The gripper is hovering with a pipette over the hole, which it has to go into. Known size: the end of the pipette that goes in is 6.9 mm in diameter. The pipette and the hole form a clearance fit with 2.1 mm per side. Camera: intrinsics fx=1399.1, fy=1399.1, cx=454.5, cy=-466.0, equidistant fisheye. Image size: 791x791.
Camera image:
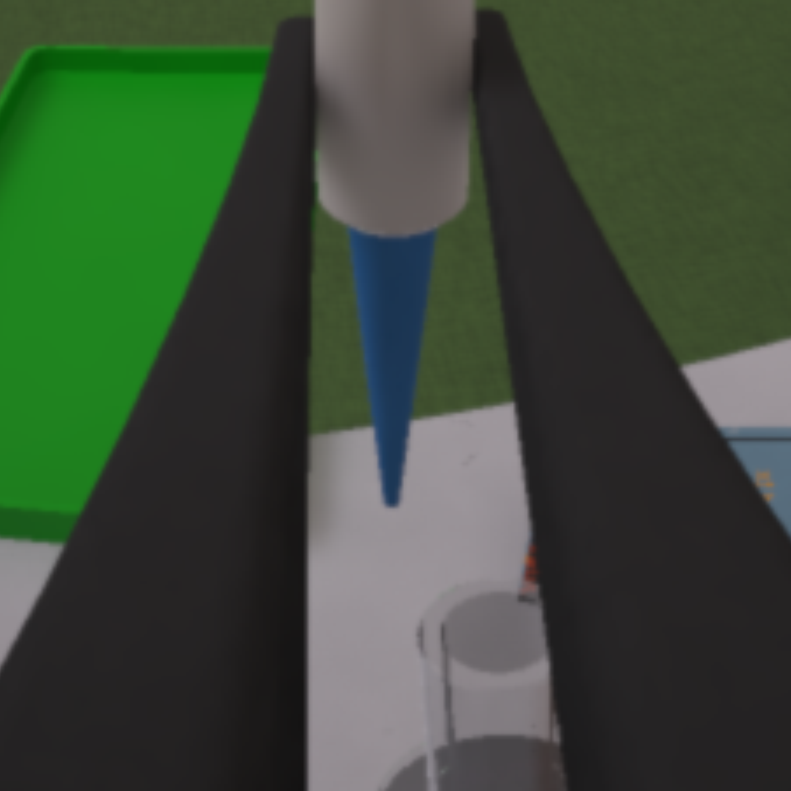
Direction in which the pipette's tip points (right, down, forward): [-0.02, 0.99, 0.15]
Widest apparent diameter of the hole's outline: 115 px
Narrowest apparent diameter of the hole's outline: 81 px

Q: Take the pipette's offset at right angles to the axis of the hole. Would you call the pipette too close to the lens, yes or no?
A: Yes

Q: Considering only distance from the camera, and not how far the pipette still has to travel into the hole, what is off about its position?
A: It is too close to the camera

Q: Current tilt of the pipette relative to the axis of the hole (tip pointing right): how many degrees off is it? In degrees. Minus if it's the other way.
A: -3

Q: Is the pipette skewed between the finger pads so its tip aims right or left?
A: Left
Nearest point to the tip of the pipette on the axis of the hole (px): (496, 468)

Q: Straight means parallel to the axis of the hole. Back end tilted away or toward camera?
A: toward
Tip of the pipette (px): (391, 502)
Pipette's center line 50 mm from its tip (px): (394, 11)
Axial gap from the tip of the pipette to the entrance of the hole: 25 mm
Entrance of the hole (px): (498, 631)

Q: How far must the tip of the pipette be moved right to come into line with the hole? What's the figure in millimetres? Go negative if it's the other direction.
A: 9

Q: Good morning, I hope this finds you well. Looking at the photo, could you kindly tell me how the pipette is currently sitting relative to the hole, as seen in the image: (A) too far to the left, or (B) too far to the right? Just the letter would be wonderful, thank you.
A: A
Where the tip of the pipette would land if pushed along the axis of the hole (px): (404, 664)
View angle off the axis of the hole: 38°
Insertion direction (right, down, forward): [0.03, 0.99, 0.12]
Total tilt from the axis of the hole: 3°
